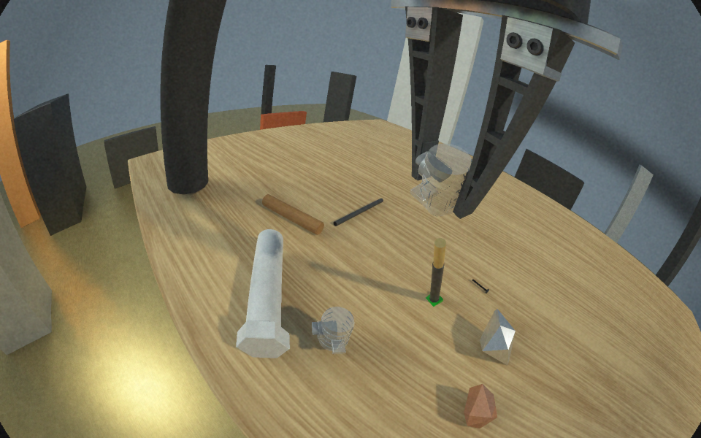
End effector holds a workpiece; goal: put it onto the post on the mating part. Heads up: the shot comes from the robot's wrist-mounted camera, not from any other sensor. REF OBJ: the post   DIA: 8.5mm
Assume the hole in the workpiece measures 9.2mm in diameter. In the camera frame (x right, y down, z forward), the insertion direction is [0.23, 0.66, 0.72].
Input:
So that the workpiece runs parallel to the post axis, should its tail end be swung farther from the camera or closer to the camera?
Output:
farther

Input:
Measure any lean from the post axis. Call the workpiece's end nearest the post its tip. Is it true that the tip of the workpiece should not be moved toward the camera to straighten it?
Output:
No

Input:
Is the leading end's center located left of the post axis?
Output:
yes

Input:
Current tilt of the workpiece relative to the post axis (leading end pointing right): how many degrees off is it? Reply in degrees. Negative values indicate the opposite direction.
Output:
-9

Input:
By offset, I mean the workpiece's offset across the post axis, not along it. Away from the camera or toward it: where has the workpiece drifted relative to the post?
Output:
Toward it

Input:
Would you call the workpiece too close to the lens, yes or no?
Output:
Yes

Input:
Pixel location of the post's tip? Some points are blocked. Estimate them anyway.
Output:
(440, 242)

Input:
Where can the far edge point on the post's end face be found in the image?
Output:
(440, 237)

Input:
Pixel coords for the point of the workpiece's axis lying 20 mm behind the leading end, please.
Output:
(443, 184)

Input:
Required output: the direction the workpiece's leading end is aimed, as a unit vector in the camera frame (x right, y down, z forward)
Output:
[0.10, 0.56, 0.82]

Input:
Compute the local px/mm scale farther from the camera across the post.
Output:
1.2

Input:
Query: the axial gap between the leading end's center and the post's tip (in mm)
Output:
39.7

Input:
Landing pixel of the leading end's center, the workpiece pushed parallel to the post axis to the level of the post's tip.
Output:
(435, 247)
